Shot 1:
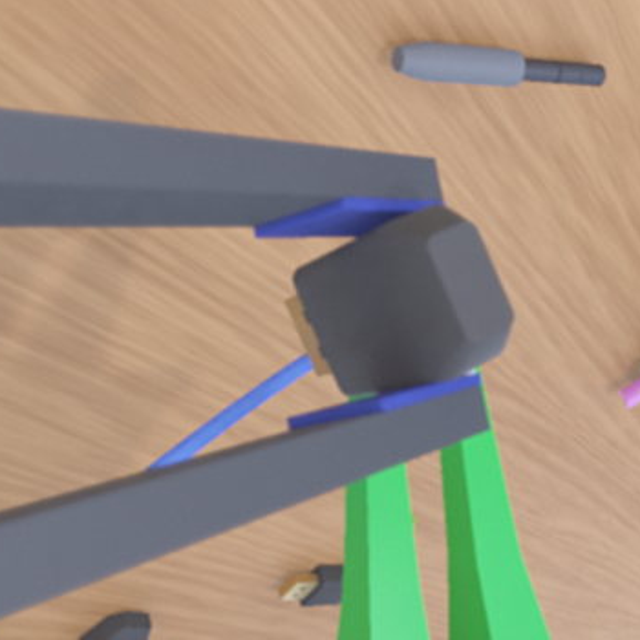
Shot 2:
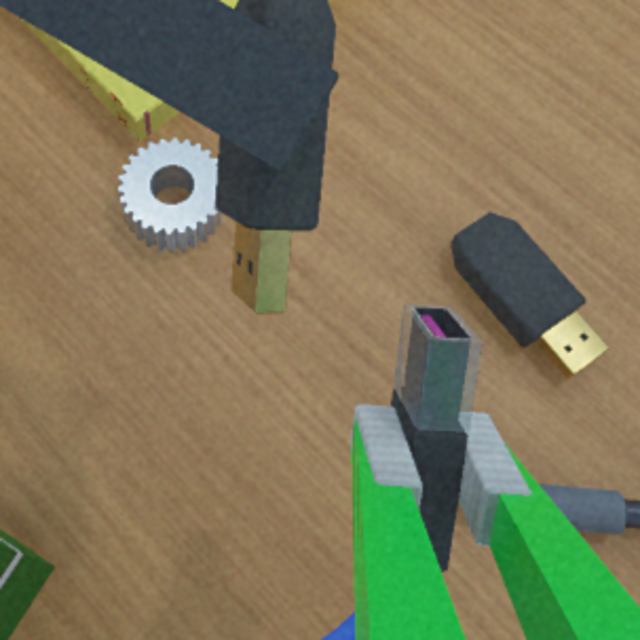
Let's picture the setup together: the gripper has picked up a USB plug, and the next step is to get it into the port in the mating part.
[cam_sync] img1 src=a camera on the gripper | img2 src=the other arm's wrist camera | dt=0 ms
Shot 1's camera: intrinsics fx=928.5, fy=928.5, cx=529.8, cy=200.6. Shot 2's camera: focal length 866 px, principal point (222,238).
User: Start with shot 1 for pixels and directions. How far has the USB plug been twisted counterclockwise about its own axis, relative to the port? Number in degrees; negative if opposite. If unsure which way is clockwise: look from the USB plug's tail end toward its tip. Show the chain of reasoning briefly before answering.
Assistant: Across its tip, its midline runs from (296,294) to (330,371)
Matched to the port, that would run from (306,291) to (321,374)
So it's rolled about 14° counterclockwise
Answer: 14
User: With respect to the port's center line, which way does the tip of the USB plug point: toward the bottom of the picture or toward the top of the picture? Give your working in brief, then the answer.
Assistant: Tip at (313,332)
30 mm back along its center line: (409,301)
If it were straight, that would be at (411,318)
The difference has a component of 17.3 px toward the top of the picture
At about 8.55 px/mm, that's 17.3 / 8.55 = 2.0 mm
Its tail end leans asin(2.0 / 30) = 4° that way, so its tip points toward the bottom of the picture
Answer: down
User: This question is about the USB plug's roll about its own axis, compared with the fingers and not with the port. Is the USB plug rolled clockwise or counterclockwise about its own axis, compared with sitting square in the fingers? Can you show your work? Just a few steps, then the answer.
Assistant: Across its tip, its midline runs from (296,294) to (330,371)
Square in the fingers, that would run from (306,291) to (321,374)
So it's rolled about 14° counterclockwise
Answer: counterclockwise
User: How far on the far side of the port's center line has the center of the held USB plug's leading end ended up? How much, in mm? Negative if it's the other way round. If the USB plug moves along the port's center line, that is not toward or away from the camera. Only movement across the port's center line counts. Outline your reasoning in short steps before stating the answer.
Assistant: Shot 1: tip at (313,332), port at (466,316)
Shot 2: tip at (256,302), port at (441,322)
Let g be the gap along the axis, d the offset away from shot 1's camera, and s the offset downward in shot 1
s ≈ -0.7 mm
In shot 1 it looks -22.0 mm out along the axis: 0.52 g + 0.85 d = -22.0
In shot 2 it looks -1.2 mm out along the axis: 0.95 g + 0.08 d - 0.3 s = -1.2
Solving: g = 0.7 mm, d = -26.3 mm
Answer: -26.3
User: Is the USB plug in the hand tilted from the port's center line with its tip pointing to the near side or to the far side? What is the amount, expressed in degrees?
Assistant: 0°
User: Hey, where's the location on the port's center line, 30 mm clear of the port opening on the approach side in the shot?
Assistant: (581,301)
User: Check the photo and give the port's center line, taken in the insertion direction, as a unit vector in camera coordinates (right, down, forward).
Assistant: [-0.57, 0.17, 0.80]
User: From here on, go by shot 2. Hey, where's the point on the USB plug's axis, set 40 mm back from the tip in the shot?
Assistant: (279,13)
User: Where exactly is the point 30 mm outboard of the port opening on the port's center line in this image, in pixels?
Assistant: (470,110)
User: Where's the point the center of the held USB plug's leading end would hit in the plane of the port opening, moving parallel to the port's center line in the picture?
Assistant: (256,307)
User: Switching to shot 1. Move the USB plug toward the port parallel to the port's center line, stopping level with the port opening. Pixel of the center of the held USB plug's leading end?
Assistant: (311,333)
